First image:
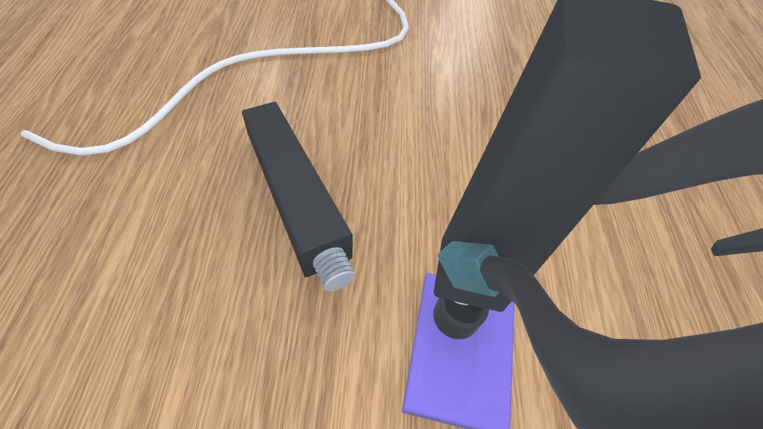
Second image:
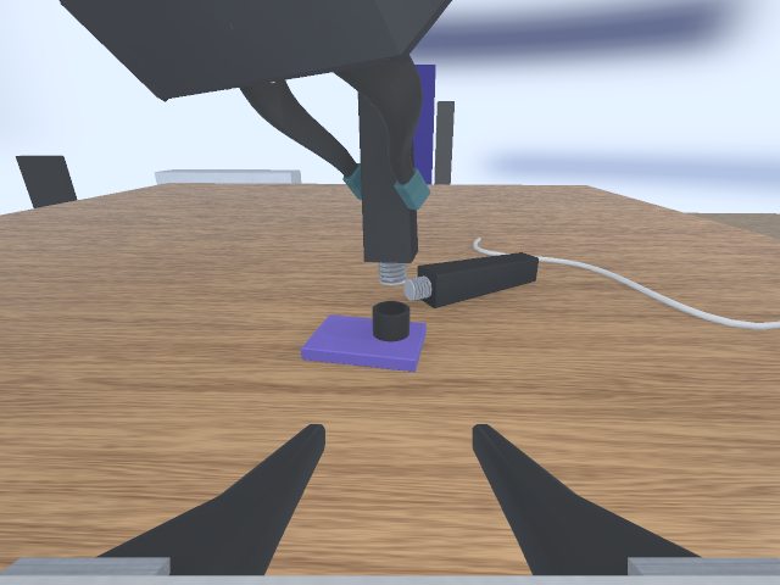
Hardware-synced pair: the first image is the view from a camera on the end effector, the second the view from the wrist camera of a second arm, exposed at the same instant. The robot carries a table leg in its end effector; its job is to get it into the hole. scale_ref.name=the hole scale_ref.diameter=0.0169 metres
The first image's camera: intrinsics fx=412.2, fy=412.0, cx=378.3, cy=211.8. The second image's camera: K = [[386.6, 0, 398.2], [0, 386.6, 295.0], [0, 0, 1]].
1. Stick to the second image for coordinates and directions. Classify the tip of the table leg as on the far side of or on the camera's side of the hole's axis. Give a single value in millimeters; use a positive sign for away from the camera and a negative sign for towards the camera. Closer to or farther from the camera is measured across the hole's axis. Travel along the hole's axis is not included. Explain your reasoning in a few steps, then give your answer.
The second image: leading end at (393, 280), hole at (391, 308)
The first image: leading end at (462, 286), hole at (464, 303)
Let g be the gap along the axis, d the offset away from the second image's camera, and s the offset to the right in the second image
s ≈ 1.3 mm
In the second image it looks 15.1 mm out along the axis: 0.91 g + 0.41 d = 15.1
In the first image it looks -4.1 mm across the axis (right is positive): -0.81 d - 0.59 s = -4.1
Solving: g = 14.7 mm, d = 4.1 mm
Answer: +4.1
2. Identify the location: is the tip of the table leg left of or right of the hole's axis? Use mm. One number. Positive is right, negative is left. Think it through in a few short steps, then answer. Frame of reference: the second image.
Leading end at (393, 280), hole at (391, 308)
Gap along the axis ≈ 14.7 mm
Pushed straight in, it lands at (393, 305)
Its miss has a component of 2.3 px right
Scale that way ≈ 1.79 px/mm
Offset = 2.3 / 1.79 = 1.3 mm
Answer: +1.3
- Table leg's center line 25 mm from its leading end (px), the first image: (480, 259)
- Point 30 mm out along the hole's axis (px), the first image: (484, 272)
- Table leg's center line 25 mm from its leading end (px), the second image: (391, 235)
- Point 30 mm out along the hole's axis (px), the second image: (390, 255)
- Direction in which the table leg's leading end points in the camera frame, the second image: [0.03, 0.93, 0.37]
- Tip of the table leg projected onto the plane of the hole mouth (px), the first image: (454, 300)
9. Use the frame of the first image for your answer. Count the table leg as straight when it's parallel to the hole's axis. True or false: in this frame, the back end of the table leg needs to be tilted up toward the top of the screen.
True
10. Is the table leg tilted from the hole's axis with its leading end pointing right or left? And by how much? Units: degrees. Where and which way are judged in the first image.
0°
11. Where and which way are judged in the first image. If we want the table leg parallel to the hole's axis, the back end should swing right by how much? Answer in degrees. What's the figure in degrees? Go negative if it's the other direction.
0
